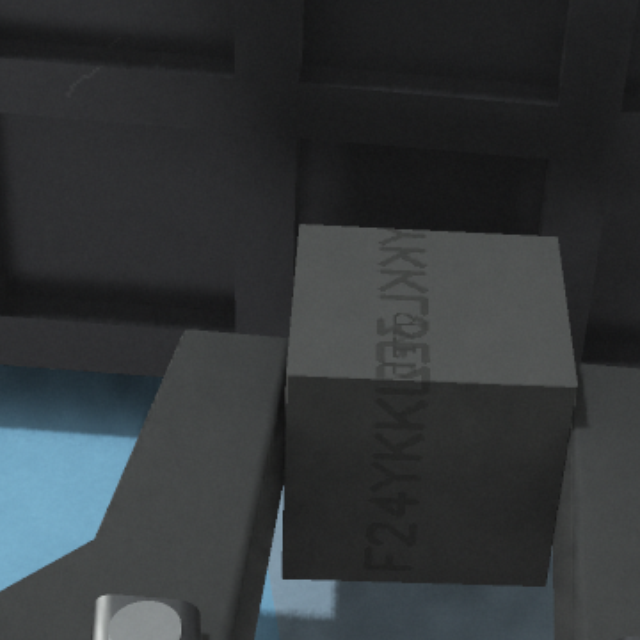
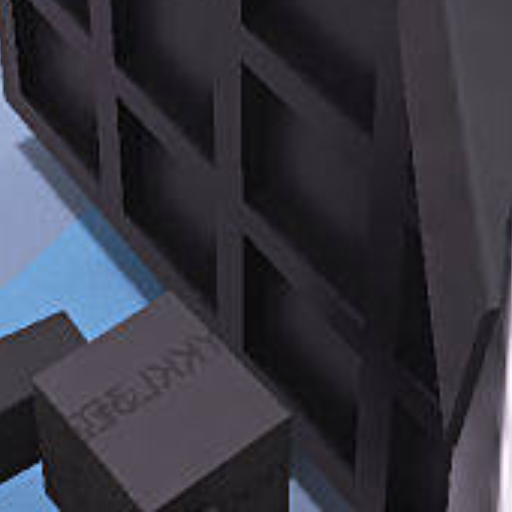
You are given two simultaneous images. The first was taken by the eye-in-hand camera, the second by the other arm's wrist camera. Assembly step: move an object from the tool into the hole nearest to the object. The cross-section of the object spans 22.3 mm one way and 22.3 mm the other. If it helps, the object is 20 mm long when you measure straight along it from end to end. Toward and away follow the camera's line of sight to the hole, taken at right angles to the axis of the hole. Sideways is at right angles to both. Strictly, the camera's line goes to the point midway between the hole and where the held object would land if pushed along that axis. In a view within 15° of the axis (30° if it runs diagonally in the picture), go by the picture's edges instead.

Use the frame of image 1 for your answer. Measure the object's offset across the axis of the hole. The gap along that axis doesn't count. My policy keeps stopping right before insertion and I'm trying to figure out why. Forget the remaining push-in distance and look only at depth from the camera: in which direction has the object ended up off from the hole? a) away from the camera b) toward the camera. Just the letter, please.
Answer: a
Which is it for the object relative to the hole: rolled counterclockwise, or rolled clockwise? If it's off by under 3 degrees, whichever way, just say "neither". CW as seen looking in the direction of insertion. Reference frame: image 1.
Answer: neither
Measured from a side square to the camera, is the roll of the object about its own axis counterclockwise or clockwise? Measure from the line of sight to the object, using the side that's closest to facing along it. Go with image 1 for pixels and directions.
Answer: clockwise
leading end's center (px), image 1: [421, 331]
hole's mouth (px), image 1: [416, 252]
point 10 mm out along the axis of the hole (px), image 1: [410, 316]
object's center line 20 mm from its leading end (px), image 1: [423, 484]
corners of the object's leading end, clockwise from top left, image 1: [299, 223], [557, 236], [530, 429], [294, 419]
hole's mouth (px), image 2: [298, 354]
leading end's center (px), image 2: [230, 409]
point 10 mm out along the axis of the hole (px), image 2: [231, 394]
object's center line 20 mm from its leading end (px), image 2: [94, 502]
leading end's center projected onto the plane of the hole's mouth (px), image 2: [302, 365]
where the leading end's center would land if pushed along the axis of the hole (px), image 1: [426, 261]
